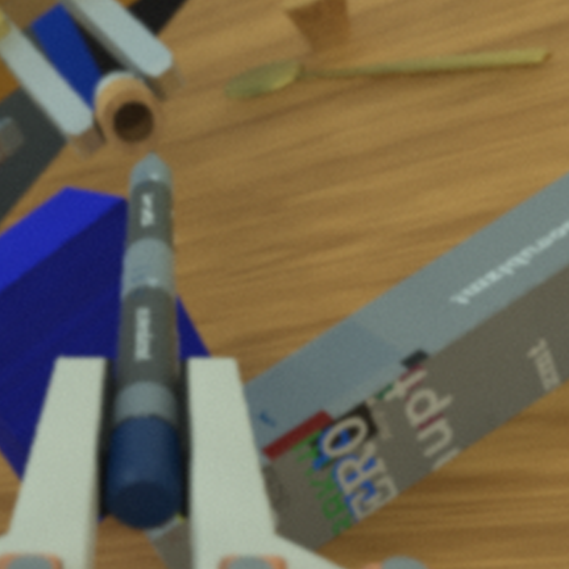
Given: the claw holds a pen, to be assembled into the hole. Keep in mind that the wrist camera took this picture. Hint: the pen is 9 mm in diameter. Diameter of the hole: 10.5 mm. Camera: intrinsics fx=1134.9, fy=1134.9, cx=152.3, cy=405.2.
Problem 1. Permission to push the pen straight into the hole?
Not yet. Tilt the pen's tail end 6° to the right and 7° toward the top of the picture, pivoting on its leading end. Move the pen 2 mm to the left and 2 mm toward the top of the picture. Then slide it straight in.
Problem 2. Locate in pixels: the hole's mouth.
x=133, y=122
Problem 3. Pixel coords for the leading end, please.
x=152, y=152
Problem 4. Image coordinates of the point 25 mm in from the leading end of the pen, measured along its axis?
x=151, y=188
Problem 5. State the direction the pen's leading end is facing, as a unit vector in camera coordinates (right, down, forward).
[0.01, -0.49, 0.87]
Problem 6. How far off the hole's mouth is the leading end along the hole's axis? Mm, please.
Can't tell exactly when looking along the axis: roughly 3 to 33 mm. A look from the side would help.
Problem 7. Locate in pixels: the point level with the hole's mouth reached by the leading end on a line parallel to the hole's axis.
x=140, y=131
